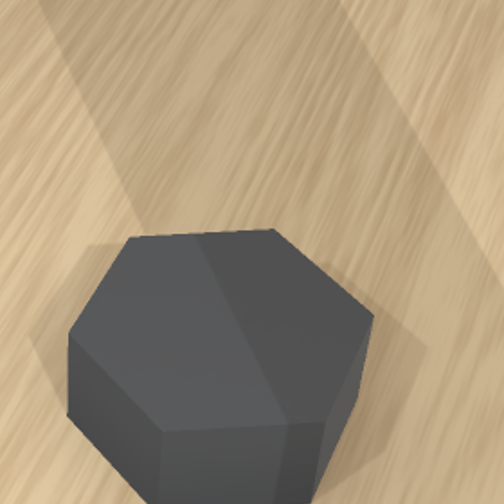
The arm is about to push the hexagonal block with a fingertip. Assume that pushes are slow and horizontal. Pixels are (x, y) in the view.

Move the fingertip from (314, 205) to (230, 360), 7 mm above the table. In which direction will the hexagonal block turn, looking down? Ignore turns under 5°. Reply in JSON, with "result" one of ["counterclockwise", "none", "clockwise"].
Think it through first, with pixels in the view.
In the view, it goes mostly down.
The center of mass is at (217, 366). Projected to the push's height, it's at (214, 389).
The push's line passes through the center of mass.
Pushing down, through the center of mass, slides it with almost no turn.
Answer: {"result": "none"}
